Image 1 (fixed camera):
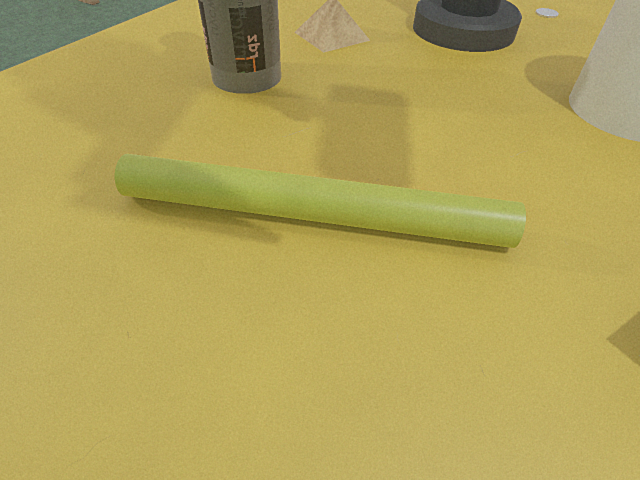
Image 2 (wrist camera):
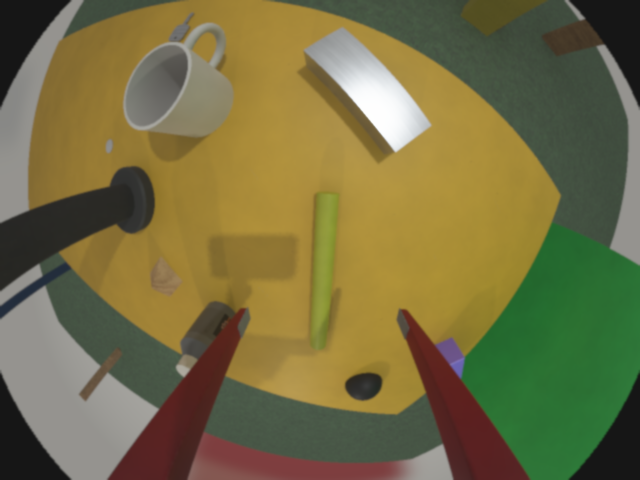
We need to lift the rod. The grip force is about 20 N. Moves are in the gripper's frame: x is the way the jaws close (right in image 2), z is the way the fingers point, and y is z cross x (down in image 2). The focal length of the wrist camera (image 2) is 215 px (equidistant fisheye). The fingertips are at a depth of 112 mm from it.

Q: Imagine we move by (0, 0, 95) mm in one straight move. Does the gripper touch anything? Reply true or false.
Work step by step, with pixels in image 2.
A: Path of the gripper's tip: (323, 316) to (324, 251)
Height above the table: 121 mm to 26 mm
Nothing is in the way.
Answer: false
